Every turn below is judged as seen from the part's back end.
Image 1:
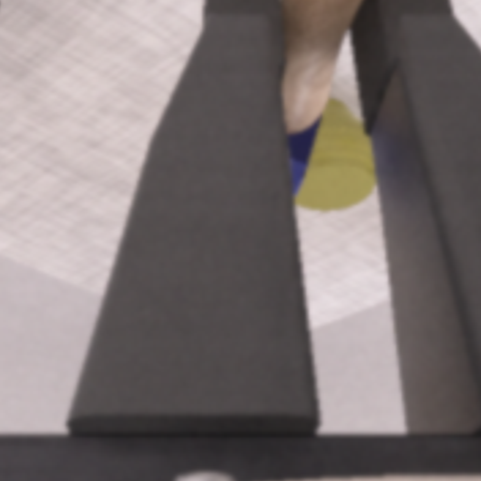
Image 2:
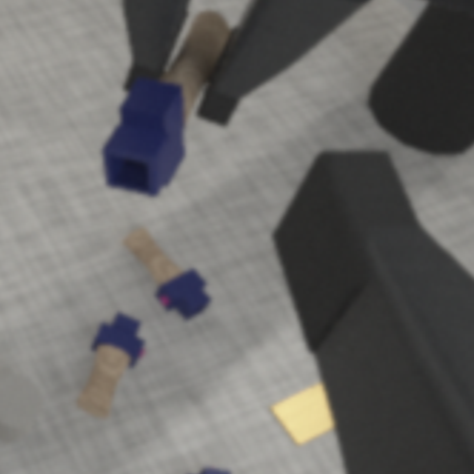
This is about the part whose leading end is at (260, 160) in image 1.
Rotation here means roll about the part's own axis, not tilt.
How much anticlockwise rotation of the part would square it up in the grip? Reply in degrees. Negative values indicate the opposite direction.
19.4
